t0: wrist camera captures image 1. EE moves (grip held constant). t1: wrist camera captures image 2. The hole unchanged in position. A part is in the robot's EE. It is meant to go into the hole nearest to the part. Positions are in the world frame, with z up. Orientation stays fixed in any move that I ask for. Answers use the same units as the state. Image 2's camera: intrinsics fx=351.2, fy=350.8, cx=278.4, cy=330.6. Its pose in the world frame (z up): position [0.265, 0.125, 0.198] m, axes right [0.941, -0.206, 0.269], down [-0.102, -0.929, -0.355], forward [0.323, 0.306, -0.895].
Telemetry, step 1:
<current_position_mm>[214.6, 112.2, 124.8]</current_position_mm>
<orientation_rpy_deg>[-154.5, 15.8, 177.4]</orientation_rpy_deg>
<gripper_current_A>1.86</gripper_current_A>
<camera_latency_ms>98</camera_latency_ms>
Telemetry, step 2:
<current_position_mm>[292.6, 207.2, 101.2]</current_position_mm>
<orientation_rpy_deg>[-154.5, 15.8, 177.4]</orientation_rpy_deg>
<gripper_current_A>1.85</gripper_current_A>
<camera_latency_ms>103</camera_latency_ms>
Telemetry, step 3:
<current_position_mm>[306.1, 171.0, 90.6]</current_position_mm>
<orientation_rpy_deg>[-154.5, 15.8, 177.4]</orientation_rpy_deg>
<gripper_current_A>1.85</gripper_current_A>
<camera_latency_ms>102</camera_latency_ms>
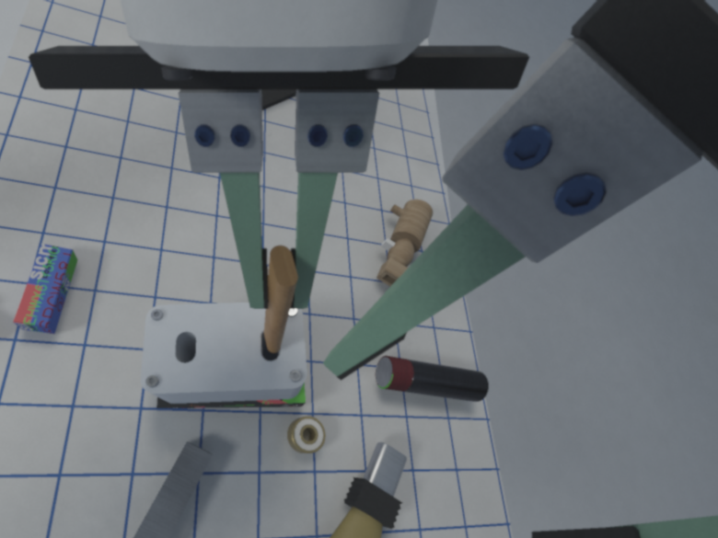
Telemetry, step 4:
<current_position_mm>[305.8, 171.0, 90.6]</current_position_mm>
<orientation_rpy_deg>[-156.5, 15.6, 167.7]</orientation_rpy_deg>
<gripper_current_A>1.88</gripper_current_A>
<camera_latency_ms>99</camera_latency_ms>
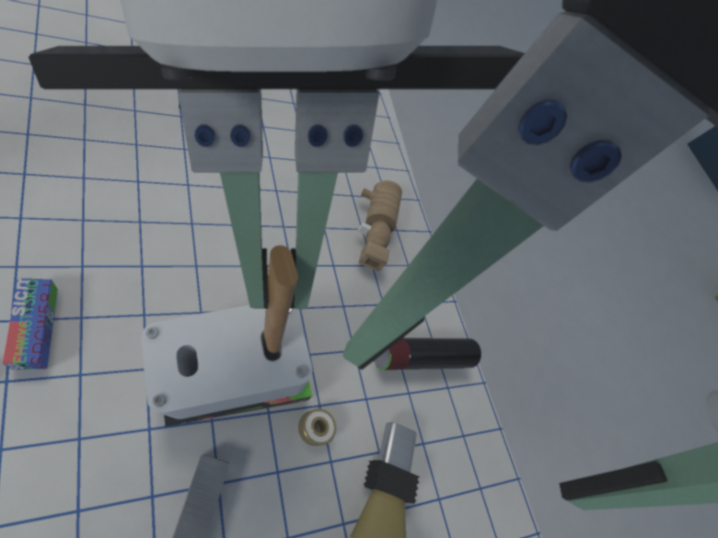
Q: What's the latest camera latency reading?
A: 99 ms
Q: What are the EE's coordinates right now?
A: [305.8, 171.0, 90.6]
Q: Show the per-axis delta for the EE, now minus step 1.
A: [91.2, 58.8, -34.2]
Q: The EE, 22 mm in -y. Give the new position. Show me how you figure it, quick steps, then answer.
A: Now at [305.8, 171.0, 90.6]
Move by [0.0, -22.0, 0.0]
x: 305.8 + 0.0 = 305.8
y: 171.0 - 22.0 = 149.0
z: 90.6 + 0.0 = 90.6
So: [305.8, 149.0, 90.6]
